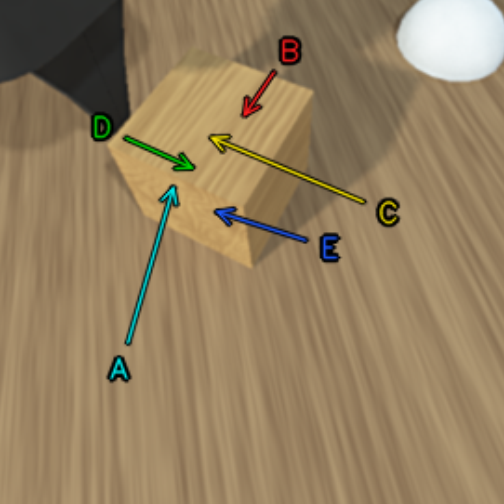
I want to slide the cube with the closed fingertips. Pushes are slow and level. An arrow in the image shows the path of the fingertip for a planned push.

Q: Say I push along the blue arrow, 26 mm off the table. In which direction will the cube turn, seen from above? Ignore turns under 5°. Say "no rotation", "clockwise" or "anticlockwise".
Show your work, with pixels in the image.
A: The push goes from (305, 240) to (217, 212).
In the image, it goes mostly left.
The center of mass is at (221, 157).
The push's line passes below the center of mass.
Pushing left, below the center of mass, turns it clockwise.
Answer: clockwise
